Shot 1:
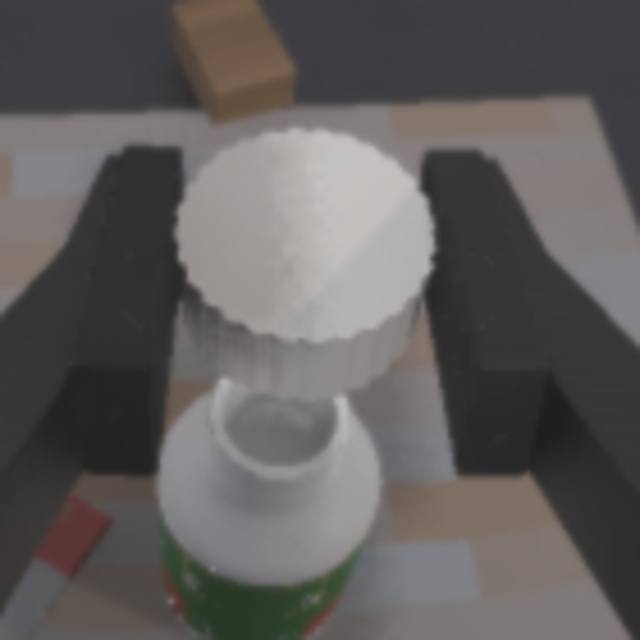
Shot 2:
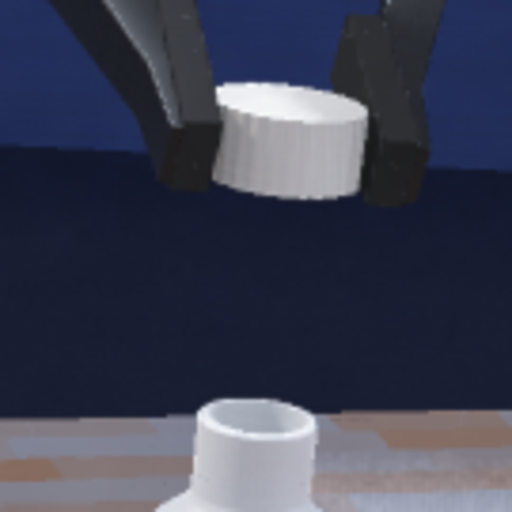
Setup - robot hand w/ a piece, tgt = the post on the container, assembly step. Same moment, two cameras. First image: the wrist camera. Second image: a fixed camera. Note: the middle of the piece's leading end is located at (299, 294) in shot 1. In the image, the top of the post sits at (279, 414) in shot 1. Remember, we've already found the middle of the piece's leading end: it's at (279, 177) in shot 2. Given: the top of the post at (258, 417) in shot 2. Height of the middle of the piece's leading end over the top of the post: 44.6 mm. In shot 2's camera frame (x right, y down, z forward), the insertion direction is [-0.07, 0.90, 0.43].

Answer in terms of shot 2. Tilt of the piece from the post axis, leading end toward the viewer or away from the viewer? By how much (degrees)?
Toward, 1.1°
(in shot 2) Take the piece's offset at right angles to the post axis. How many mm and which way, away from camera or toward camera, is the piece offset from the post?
5.9 mm away from the camera.
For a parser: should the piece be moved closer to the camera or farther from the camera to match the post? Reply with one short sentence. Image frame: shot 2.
It should be moved closer to the camera.
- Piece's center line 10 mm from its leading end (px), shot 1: (304, 248)
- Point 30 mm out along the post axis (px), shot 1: (295, 315)
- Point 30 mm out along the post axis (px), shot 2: (274, 263)
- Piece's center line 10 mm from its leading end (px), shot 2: (286, 123)
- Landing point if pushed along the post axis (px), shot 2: (255, 406)
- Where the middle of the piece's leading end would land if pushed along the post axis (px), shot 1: (274, 448)
